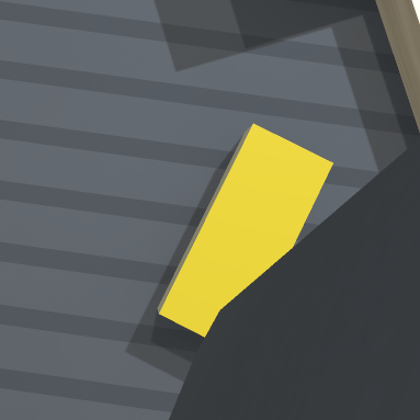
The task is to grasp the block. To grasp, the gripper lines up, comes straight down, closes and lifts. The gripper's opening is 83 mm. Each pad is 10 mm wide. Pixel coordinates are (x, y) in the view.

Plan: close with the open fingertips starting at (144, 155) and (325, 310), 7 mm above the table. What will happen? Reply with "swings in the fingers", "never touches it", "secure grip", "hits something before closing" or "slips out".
secure grip
